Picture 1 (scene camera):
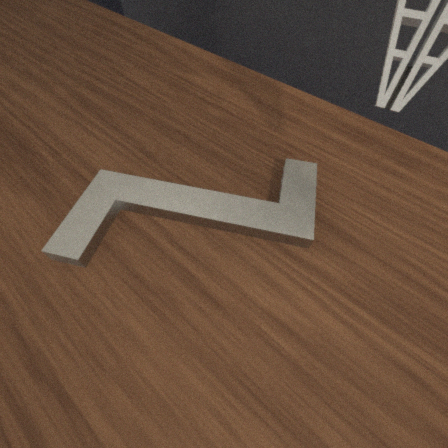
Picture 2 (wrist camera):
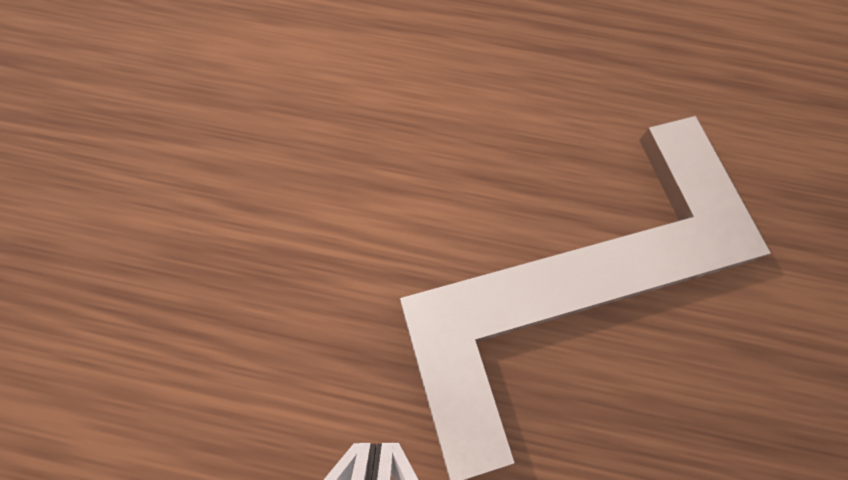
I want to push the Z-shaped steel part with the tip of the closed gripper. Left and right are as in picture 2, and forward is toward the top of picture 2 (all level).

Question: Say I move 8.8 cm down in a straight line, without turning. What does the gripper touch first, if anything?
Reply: The table
